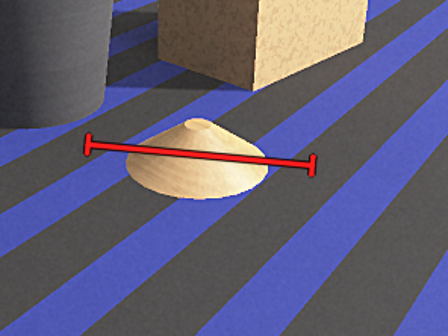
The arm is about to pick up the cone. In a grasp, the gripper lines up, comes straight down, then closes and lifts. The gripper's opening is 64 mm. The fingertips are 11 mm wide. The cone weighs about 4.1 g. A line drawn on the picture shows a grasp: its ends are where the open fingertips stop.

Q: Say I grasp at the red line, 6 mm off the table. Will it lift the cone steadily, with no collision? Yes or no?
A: No
